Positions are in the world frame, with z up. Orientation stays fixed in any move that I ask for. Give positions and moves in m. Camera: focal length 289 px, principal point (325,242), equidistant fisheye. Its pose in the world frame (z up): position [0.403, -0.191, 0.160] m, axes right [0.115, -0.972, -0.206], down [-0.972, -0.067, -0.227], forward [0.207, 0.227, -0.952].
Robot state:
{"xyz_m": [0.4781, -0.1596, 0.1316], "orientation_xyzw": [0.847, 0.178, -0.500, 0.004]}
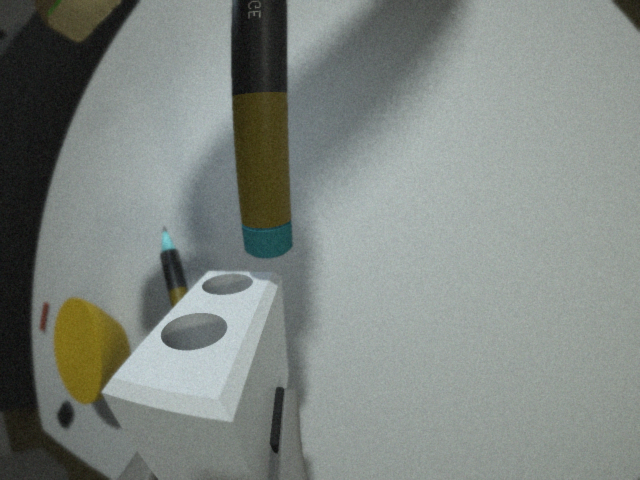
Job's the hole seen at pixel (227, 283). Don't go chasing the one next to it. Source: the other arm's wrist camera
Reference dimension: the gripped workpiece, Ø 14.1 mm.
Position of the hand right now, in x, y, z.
[0.4781, -0.1596, 0.1316]
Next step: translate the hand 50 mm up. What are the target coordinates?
[0.4781, -0.1596, 0.1816]
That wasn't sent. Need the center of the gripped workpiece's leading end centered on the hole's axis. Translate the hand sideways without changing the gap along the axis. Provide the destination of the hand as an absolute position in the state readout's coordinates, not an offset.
[0.4736, -0.1500, 0.1397]
